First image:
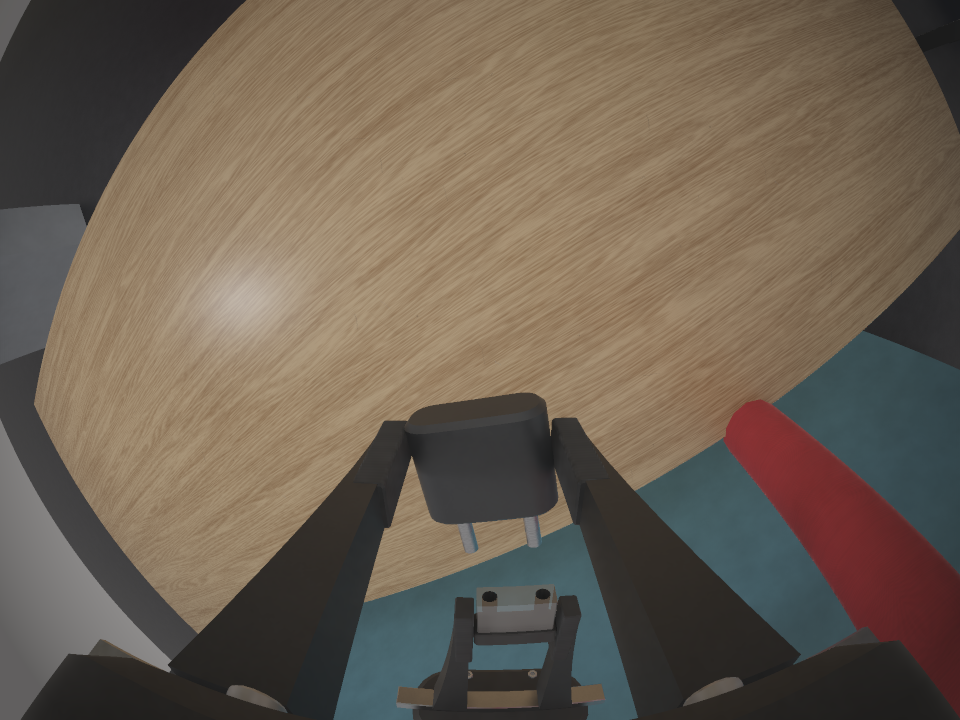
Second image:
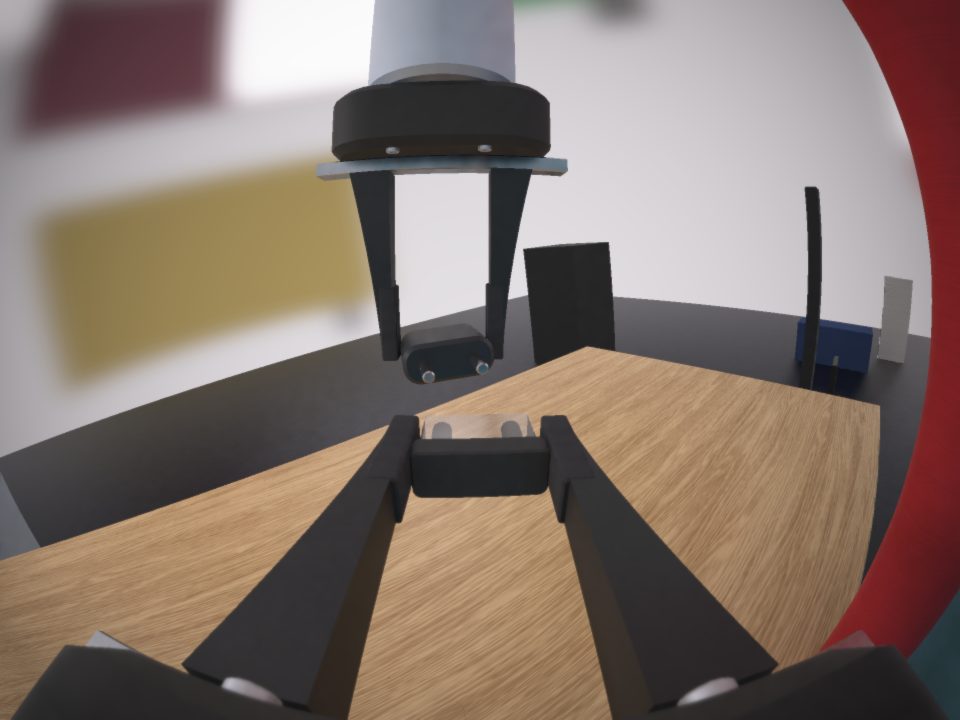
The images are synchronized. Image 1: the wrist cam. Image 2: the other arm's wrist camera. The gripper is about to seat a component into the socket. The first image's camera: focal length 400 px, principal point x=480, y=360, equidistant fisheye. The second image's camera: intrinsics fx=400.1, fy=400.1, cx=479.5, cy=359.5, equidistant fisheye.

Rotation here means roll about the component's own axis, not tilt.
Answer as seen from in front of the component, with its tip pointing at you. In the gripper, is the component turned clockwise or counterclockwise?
counterclockwise

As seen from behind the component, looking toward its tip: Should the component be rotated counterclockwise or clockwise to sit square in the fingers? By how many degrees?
counterclockwise, 6°

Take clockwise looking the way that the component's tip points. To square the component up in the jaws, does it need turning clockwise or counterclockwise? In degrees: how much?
counterclockwise, 6°
